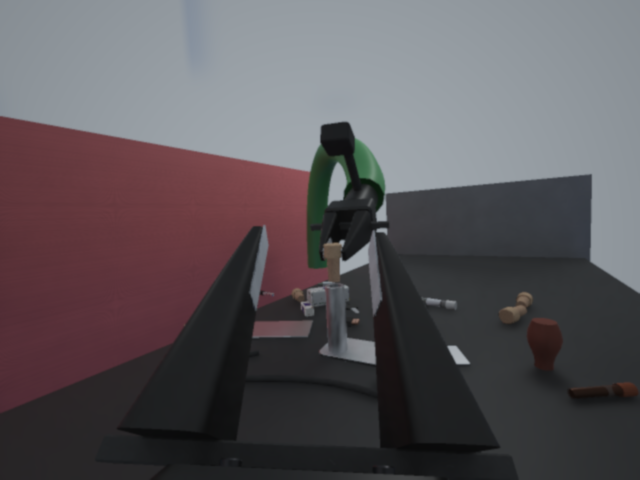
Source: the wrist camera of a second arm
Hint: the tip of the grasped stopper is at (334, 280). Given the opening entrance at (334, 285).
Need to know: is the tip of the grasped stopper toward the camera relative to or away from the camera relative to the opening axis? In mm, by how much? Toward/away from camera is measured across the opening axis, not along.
Unclear from this view: somewhere between 16.0 mm toward and 5.0 mm away. A closer look or another angle would help.
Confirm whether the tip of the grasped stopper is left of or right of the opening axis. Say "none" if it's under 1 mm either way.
none
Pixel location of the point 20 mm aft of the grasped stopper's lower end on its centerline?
(333, 264)
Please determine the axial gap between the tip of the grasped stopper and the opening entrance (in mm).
5.5
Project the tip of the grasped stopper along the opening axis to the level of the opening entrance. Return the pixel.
(334, 285)
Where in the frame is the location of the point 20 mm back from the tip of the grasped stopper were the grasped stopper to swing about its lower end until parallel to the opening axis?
(333, 264)
